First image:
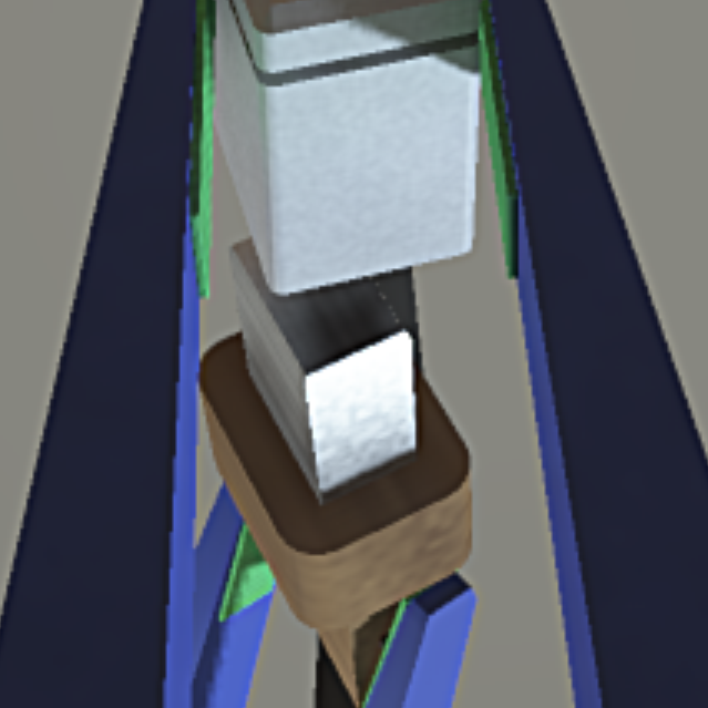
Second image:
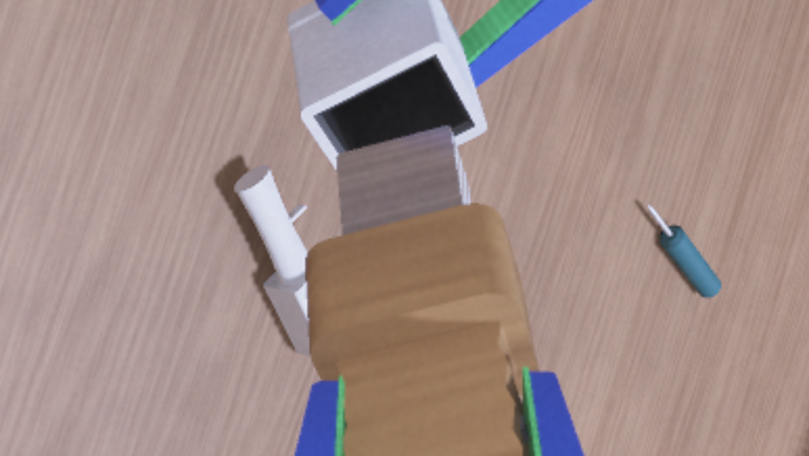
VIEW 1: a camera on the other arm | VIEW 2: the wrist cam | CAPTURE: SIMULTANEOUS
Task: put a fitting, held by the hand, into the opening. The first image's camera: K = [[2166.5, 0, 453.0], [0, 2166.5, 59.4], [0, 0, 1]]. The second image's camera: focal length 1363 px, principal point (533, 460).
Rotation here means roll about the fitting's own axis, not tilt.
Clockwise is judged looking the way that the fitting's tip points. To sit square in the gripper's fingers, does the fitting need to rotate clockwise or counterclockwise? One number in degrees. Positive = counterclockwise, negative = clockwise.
-13
